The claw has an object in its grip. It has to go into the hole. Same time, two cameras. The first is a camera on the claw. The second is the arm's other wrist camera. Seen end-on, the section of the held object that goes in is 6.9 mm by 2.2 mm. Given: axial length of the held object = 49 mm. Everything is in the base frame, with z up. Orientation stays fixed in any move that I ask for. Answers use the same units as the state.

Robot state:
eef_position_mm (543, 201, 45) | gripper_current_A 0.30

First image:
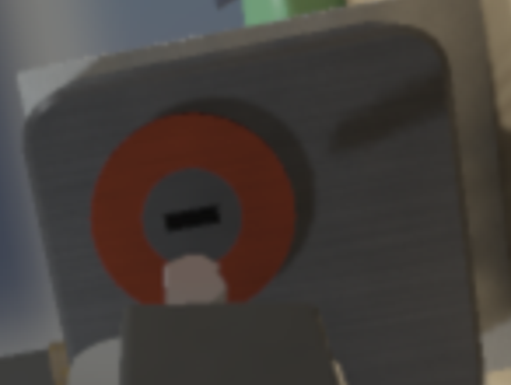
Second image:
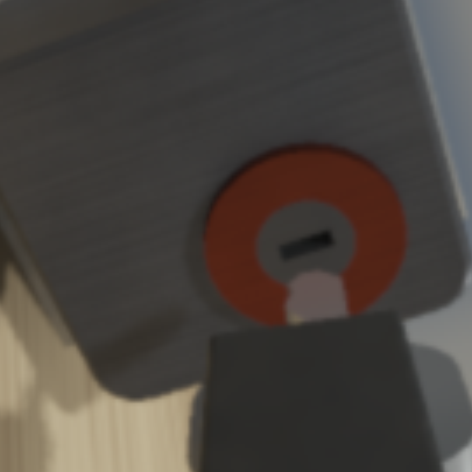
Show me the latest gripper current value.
0.30 A
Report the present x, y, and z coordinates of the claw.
(543, 201, 45)
